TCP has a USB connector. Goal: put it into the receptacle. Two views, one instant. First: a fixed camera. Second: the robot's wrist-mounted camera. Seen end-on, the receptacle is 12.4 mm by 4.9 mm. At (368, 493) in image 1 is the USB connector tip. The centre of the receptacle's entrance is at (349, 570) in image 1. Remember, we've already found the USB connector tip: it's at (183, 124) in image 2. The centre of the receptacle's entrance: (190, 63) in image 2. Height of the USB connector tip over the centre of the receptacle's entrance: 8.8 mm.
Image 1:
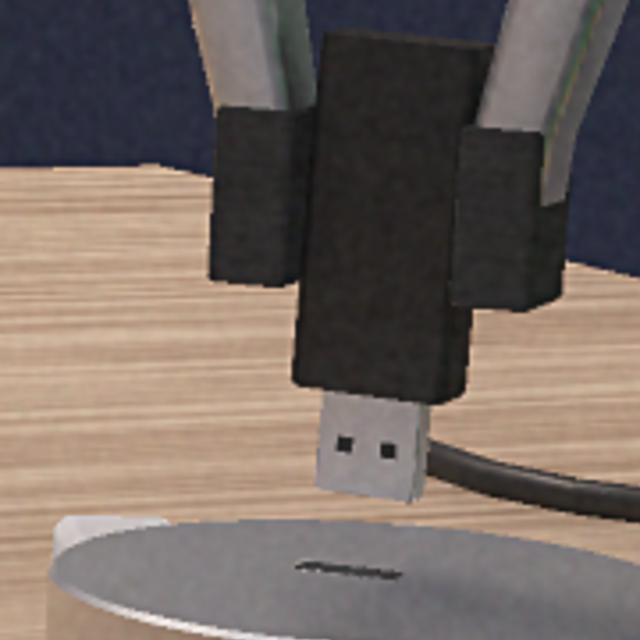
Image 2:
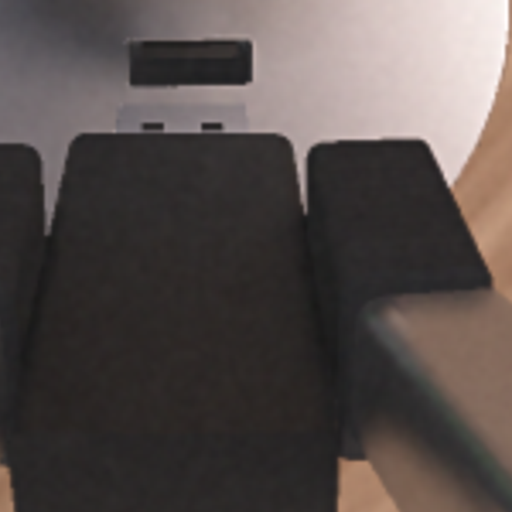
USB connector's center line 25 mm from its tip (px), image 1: (387, 279)
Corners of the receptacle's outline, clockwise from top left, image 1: (291, 567), (304, 561), (406, 573), (394, 580)
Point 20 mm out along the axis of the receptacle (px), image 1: (359, 399)
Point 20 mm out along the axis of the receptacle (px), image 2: (194, 148)
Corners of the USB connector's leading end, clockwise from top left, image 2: (118, 102), (247, 102), (247, 145), (120, 145)
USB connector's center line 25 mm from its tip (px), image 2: (179, 257)
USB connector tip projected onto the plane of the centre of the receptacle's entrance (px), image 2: (182, 88)
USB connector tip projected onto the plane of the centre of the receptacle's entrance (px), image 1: (363, 567)
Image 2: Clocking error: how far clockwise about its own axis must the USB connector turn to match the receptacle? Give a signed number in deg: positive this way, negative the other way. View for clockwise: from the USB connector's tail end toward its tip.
-0.8
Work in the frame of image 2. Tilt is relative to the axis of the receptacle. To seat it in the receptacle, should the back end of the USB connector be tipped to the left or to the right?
right
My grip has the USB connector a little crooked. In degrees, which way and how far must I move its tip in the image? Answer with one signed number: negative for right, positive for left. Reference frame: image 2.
1.6°
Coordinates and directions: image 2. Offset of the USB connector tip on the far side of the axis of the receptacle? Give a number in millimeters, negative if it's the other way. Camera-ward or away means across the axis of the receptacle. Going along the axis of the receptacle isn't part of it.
+2.8
